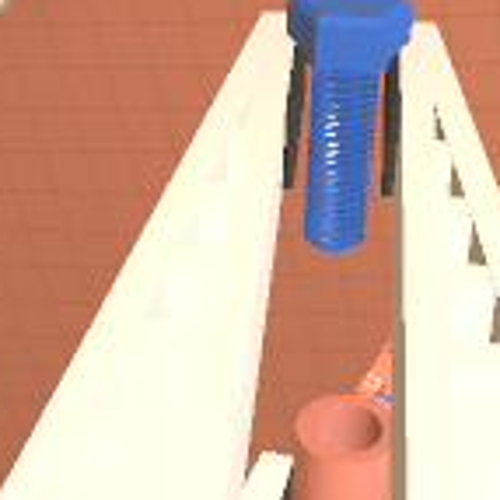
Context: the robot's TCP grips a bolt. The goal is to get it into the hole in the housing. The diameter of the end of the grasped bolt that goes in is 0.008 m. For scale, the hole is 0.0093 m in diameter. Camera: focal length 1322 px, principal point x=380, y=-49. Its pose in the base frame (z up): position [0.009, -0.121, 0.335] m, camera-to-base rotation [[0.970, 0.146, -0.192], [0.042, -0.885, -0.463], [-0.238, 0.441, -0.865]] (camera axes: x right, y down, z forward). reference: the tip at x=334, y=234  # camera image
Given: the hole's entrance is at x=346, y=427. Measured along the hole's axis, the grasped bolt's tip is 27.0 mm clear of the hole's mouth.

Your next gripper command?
Swing the bolt's back end 4° farther from the camera, pivoting on its tip. Shift the bolt 3 mm right and 3 mm closer to the camera. Then push it straight in.

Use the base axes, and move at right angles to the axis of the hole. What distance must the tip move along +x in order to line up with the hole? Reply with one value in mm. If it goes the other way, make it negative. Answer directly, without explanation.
4

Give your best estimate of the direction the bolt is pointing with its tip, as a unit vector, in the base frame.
[-0.01, -1.00, 0.07]

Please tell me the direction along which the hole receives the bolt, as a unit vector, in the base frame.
[0.00, -0.99, 0.13]

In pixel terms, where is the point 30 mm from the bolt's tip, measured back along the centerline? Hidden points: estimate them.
x=349, y=18

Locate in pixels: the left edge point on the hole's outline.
x=311, y=425

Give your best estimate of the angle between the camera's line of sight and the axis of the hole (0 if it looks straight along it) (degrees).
50°

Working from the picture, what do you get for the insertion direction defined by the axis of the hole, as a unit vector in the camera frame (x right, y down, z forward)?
[-0.07, 0.94, 0.34]

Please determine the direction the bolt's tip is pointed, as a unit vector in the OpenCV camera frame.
[-0.07, 0.91, 0.41]

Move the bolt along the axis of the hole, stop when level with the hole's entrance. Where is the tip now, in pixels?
x=322, y=411

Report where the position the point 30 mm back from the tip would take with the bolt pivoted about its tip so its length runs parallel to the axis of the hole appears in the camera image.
x=350, y=11
